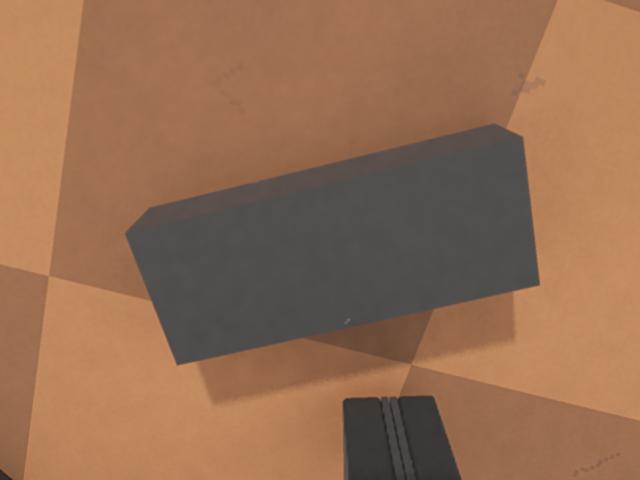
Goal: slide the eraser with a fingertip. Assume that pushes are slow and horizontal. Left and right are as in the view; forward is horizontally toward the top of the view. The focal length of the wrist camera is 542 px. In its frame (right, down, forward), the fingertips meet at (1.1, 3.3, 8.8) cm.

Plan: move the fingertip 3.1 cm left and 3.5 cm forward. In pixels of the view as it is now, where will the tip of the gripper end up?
(178, 242)

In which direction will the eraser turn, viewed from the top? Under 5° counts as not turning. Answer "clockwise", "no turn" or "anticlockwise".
clockwise
